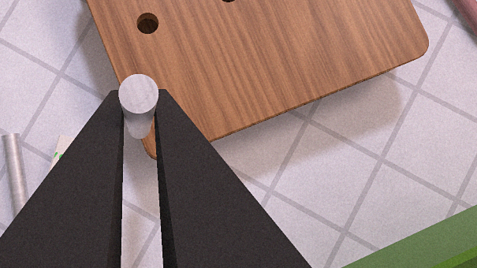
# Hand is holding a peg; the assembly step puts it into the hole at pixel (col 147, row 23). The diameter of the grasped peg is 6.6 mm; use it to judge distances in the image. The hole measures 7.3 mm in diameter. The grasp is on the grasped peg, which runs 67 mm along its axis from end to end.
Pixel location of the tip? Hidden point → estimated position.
(139, 127)
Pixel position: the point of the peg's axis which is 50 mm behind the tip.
(138, 106)
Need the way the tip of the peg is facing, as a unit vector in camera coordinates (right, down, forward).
[0.00, 0.12, 0.99]
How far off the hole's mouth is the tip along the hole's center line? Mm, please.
9.8 mm
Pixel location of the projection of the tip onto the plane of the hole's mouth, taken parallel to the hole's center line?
(140, 130)
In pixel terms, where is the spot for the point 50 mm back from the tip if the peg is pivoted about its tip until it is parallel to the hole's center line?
(132, 104)
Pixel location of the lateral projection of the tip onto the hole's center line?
(147, 13)
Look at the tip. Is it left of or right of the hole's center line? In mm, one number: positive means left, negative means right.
2.5
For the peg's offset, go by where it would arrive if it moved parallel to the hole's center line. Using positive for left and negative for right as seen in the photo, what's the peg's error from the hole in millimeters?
+2.5 mm
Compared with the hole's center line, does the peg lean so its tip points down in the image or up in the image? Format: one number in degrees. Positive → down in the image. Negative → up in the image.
-1
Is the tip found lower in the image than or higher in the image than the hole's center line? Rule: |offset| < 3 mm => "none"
lower
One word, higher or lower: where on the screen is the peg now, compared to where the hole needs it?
lower
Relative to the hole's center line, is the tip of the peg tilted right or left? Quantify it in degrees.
left, 1°
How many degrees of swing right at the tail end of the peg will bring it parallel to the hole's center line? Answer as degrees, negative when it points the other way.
-1
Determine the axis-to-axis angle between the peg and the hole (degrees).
2°
